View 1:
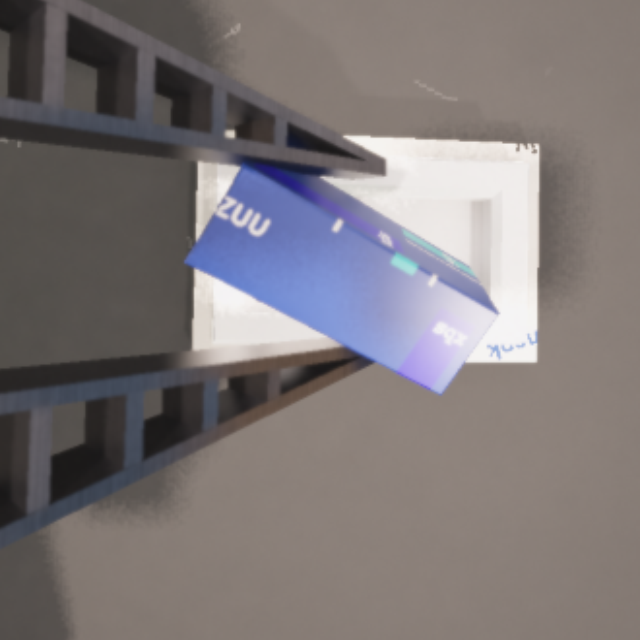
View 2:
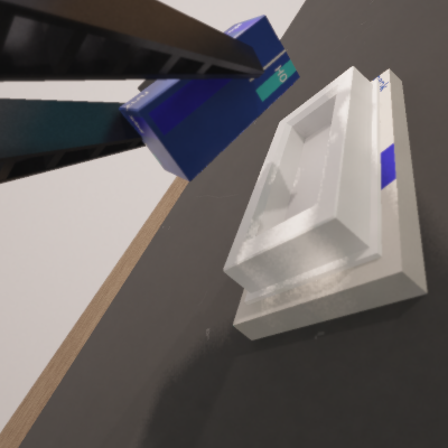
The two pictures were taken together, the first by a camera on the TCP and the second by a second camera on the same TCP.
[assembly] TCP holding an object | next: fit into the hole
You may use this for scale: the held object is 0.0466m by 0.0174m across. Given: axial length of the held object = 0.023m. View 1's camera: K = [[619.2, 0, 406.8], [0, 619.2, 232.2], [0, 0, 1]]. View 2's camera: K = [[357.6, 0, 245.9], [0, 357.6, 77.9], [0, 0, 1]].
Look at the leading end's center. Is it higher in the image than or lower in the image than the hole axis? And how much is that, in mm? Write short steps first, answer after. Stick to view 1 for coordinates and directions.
Leading end at [344, 243], hole at [377, 249]
Gap along the axis ≈ 23.2 mm
Pushed straight in, it lands at [340, 244]
Its miss has a component of 4.5 px up in the image
Scale that way ≈ 4.39 px/mm
Offset = 4.5 / 4.39 = 1.0 mm
=> Higher, 1.0 mm
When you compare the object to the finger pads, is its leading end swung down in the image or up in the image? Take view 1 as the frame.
Up
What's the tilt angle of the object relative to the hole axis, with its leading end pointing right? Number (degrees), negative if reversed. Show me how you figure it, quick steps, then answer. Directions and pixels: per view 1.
Leading end at [344, 243]
20 mm back along its center line: [349, 282]
If it were straight, that would be at [348, 241]
The difference has a component of 0.9 px right
At about 6.34 px/mm, that's 0.9 / 6.34 = 0.1 mm
Its back end leans asin(0.1 / 20) = 0° that way
=> 0
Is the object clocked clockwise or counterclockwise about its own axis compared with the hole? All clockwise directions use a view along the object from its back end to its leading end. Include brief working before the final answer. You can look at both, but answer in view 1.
Across its leading end, its midline runs from [235, 181] to [442, 298]
Matched to the hole, that would run from [219, 240] to [461, 245]
So it's rolled about 30° clockwise
=> Clockwise
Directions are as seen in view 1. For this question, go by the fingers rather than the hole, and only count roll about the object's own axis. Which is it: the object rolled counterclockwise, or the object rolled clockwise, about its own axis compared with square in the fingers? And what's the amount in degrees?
Clockwise, 30°
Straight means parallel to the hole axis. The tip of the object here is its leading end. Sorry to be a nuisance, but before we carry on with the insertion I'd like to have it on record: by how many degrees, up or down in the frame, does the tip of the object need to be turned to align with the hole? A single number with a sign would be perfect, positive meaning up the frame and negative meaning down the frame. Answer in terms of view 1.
-19°
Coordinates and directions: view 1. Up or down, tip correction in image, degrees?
Down 19°
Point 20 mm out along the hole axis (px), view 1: [386, 248]
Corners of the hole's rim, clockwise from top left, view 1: [257, 189], [494, 197], [492, 305], [253, 303]
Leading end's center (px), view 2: [235, 123]
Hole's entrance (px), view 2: [297, 152]
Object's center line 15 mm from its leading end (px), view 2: [209, 82]
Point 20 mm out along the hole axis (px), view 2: [252, 112]
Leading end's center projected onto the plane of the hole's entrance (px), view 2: [290, 171]
